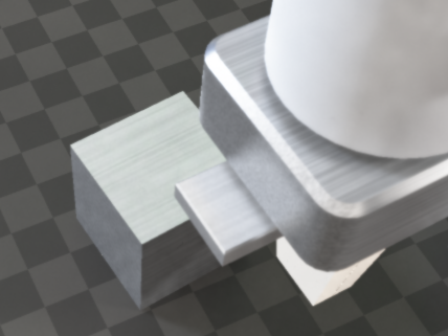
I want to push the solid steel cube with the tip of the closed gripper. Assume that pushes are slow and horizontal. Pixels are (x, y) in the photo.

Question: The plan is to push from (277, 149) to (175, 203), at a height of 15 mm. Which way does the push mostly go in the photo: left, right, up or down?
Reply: left

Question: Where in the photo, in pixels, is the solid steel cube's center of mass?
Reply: (161, 201)

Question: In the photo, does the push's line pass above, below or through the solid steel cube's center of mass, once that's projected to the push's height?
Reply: Through it

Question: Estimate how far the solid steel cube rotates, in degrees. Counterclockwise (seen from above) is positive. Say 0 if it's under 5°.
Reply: 0
